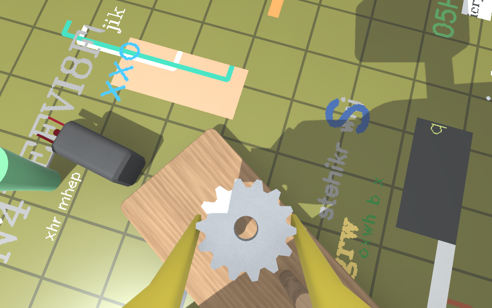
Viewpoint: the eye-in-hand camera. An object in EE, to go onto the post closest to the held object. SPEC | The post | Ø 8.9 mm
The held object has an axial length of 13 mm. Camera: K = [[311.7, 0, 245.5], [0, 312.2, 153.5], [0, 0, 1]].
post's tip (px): [235, 224]
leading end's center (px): [246, 227]
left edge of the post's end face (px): [225, 224]
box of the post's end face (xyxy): [225, 214, 246, 235]
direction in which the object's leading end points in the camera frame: [0.00, 0.20, 0.98]
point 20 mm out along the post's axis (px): [234, 225]
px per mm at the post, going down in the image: 2.4
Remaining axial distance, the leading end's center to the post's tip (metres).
Unclear when looking along the axis: roughly 0.0000 to 0.0130 m. A look from the side would help.
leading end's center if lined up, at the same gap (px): [235, 224]
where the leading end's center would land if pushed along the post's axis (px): [246, 227]
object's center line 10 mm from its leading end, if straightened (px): [246, 227]
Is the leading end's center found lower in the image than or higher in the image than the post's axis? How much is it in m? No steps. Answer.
lower, 0.0010 m
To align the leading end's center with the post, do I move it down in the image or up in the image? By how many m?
up, 0.0010 m
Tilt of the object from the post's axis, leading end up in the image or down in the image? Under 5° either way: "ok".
ok
